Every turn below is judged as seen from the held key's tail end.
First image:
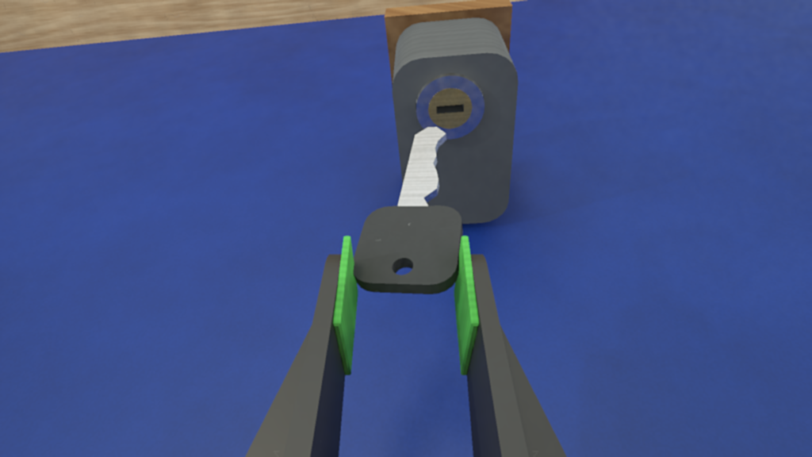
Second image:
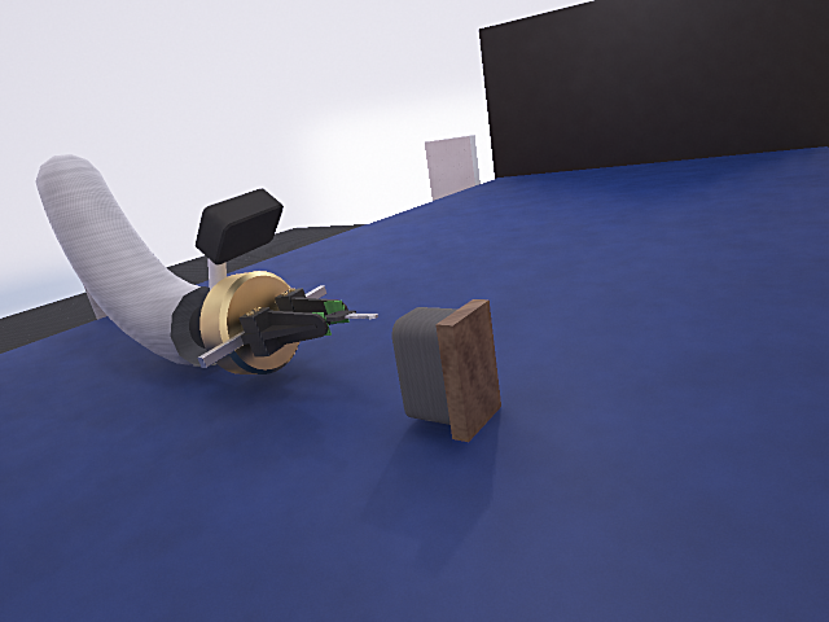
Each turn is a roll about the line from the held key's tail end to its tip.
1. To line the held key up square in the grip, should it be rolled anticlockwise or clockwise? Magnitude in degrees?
clockwise, 10°
